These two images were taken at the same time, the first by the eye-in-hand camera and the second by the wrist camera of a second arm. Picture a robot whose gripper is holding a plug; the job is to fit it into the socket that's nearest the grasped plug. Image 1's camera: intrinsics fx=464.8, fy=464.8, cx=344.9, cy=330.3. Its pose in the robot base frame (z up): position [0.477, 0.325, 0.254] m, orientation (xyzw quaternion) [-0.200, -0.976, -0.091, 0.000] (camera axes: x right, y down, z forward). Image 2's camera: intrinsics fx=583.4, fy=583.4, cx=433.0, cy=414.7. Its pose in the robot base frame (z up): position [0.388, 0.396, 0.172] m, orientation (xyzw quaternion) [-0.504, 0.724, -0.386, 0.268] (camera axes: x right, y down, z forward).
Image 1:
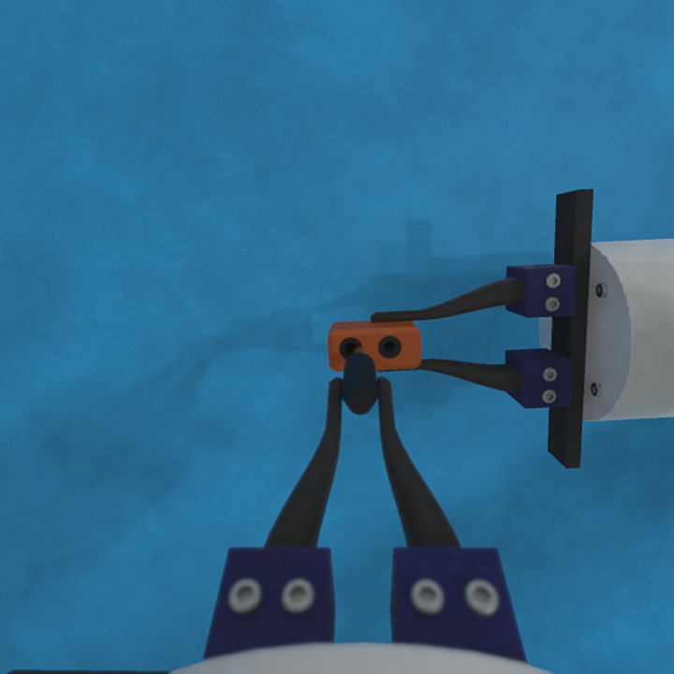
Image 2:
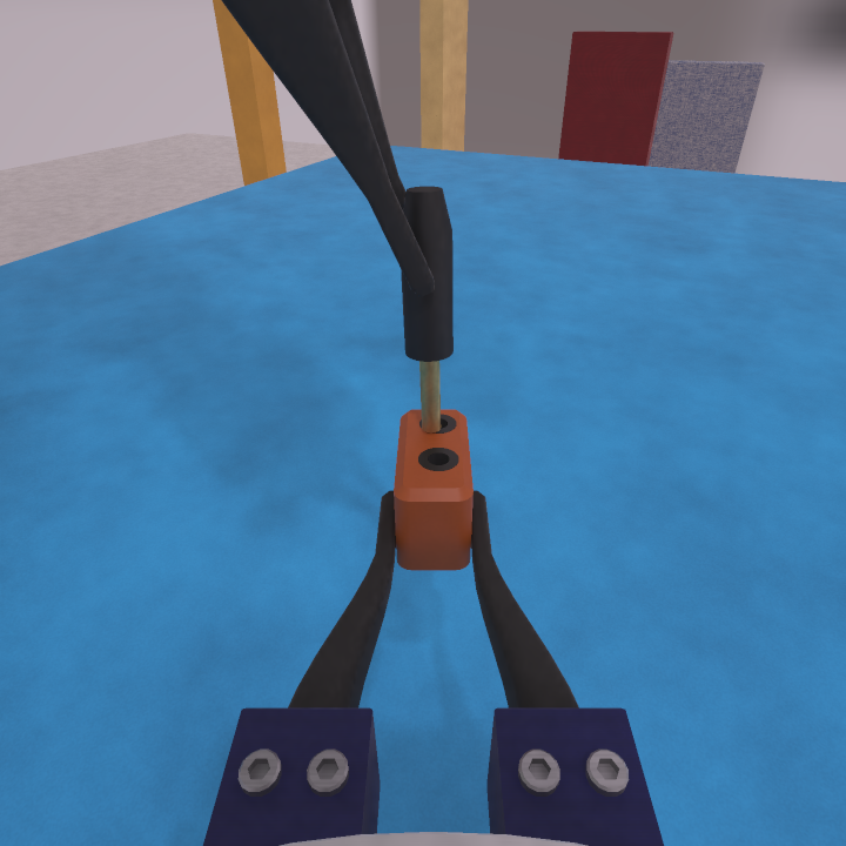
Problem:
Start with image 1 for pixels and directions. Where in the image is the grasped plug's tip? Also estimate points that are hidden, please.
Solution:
[359, 352]
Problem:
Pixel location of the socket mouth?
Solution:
[350, 348]
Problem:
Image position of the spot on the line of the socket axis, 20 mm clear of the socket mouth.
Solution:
[350, 363]
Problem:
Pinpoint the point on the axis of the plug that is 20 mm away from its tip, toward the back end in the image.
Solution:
[359, 369]
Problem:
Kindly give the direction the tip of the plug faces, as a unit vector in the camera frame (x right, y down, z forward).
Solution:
[0.03, -0.20, 0.98]
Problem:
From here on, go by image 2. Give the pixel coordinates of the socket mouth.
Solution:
[438, 423]
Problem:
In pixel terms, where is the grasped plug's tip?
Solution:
[431, 430]
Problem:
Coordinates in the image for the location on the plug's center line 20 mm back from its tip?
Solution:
[428, 342]
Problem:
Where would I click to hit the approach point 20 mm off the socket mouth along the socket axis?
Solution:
[438, 337]
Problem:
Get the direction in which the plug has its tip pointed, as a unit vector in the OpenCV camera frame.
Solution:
[0.02, 0.86, 0.50]
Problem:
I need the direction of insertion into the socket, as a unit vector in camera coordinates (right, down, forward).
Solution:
[0.00, 0.86, 0.51]
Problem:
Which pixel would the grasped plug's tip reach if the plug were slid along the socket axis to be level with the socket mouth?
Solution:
[431, 430]
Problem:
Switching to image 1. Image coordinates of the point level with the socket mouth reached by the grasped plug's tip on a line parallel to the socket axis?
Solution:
[359, 352]
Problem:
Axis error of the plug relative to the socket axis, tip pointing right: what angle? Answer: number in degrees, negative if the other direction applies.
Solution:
1
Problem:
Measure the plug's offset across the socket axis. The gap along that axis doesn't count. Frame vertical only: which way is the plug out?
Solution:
Toward the bottom
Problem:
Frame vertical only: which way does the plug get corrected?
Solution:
Toward the top
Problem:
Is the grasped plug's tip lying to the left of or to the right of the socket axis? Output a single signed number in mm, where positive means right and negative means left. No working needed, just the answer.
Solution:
2.9
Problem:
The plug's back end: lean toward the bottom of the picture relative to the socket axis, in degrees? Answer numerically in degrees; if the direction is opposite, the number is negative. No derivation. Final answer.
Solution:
1
